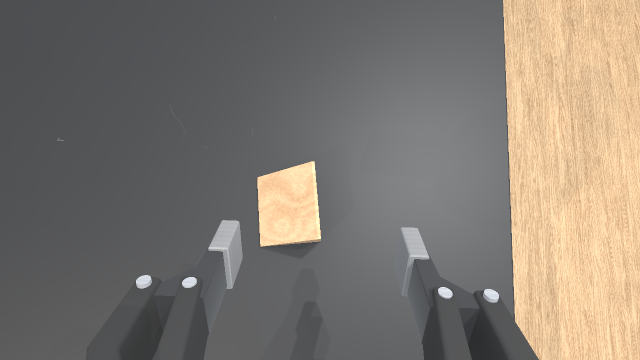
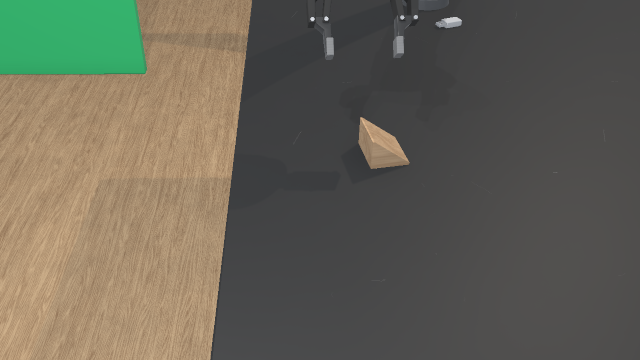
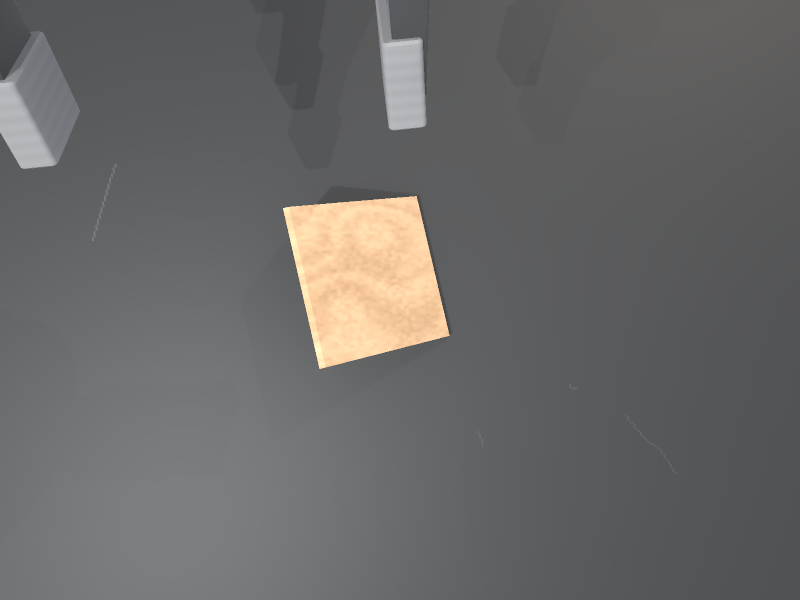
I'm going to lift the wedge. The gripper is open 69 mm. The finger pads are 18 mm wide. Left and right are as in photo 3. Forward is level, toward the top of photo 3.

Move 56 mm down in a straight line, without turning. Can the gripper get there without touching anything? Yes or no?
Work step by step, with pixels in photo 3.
Path of the gripper's tip: (228, 120) to (274, 176)
Height above the table: 110 mm to 54 mm
Nothing is in the way.
Answer: Yes
